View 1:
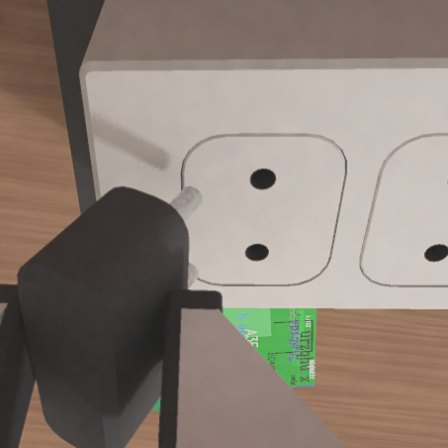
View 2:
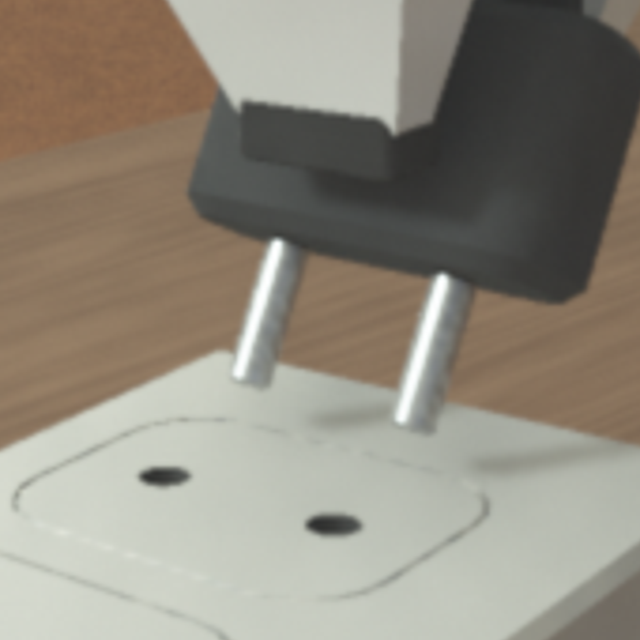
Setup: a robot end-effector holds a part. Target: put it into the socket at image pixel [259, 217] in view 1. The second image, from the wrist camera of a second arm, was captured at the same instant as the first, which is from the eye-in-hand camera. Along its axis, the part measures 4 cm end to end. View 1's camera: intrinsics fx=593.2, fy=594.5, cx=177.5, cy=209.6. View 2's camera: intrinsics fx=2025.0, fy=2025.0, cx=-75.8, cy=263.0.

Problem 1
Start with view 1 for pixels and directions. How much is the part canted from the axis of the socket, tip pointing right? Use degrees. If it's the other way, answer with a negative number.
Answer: 28

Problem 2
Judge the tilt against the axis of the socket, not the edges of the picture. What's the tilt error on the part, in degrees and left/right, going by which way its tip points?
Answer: 28° right

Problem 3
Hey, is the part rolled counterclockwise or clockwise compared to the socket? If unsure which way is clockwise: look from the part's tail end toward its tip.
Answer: clockwise

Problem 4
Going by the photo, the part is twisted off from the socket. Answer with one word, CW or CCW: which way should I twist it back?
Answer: CCW

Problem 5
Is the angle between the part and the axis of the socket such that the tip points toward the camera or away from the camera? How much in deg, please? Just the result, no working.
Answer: away, 4°

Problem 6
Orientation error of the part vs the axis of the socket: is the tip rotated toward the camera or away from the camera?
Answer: away

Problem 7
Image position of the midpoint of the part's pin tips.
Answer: [192, 234]

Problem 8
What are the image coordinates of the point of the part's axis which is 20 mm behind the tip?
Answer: [136, 297]

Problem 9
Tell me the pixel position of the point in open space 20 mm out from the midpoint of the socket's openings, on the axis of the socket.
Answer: [268, 289]

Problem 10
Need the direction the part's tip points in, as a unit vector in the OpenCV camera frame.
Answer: [0.50, -0.52, 0.69]

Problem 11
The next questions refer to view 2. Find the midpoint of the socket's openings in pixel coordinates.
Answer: [246, 499]

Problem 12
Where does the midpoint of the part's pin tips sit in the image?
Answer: [326, 408]

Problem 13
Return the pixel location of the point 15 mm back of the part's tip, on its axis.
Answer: [370, 258]

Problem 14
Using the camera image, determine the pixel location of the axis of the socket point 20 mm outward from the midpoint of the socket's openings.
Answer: [241, 293]

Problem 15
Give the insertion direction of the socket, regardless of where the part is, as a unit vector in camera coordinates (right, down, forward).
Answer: [0.07, 0.96, 0.29]

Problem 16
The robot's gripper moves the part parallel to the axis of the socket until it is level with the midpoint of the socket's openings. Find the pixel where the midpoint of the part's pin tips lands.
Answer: [326, 452]

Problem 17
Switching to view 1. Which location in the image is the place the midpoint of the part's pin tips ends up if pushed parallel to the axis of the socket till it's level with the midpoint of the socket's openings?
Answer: [192, 219]

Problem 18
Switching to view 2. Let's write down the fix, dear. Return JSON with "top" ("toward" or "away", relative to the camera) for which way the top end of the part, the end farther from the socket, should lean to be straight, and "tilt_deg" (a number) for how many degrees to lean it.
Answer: {"top": "toward", "tilt_deg": 23}
